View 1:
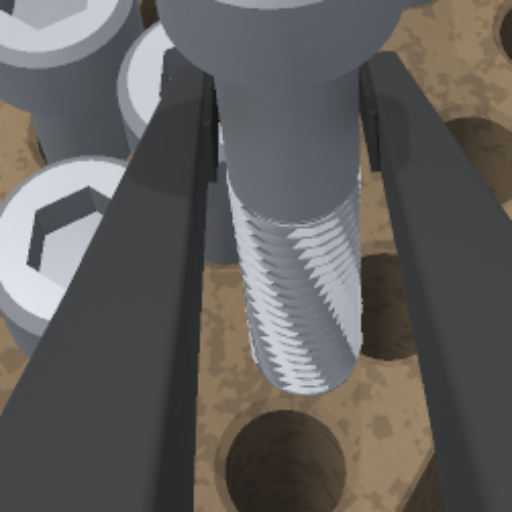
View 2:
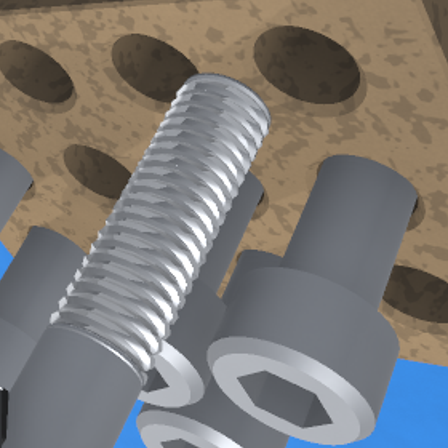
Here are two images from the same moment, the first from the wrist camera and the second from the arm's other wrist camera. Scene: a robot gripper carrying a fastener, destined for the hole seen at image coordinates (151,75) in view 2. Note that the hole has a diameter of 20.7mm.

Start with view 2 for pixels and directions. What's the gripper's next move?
Tilt the fastener's tail end 2° nearer to the camera, pivoting on its tip. Move the fastener 16 mm to the left and 5 mm further from the camera. Then guide it straight in.
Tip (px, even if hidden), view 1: (306, 345)
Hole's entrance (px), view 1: (386, 301)
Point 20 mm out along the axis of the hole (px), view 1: (388, 252)
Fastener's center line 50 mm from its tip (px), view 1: (295, 202)
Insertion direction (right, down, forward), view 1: [0.07, 0.65, 0.76]
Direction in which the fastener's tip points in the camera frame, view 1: [0.08, 0.68, 0.73]
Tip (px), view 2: (227, 103)
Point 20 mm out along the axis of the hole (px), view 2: (111, 145)
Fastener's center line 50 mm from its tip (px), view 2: (119, 307)
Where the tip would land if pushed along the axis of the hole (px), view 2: (228, 102)
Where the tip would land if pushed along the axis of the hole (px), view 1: (306, 346)
